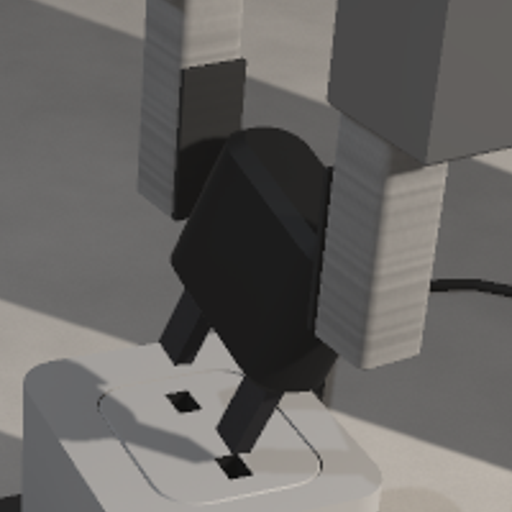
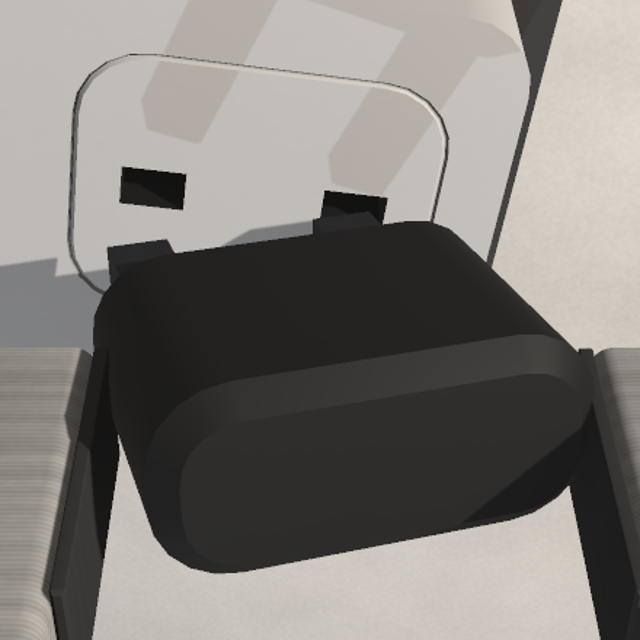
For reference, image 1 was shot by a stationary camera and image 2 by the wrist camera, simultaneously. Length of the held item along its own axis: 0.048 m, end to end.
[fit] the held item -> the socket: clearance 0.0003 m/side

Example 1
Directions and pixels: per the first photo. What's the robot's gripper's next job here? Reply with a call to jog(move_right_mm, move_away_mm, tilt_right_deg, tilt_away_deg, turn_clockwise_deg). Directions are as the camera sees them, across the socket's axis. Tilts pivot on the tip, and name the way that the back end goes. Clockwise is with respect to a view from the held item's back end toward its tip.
jog(1.5, -0.4, -19, 7, 8)
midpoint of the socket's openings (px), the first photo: [207, 433]
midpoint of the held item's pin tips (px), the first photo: [202, 397]
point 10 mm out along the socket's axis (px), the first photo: [211, 386]
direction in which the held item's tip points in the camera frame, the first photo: [-0.38, 0.70, 0.61]
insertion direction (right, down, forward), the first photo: [-0.06, 0.84, 0.54]
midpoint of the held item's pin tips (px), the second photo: [240, 244]
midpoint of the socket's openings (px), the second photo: [253, 200]
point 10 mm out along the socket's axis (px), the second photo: [250, 252]
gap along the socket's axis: 7.2 mm
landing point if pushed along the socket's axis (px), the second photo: [242, 207]
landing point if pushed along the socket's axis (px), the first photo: [199, 431]
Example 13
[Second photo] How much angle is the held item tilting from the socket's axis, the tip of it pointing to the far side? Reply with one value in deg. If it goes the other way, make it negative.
13
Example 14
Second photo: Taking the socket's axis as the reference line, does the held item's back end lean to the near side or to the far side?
near side
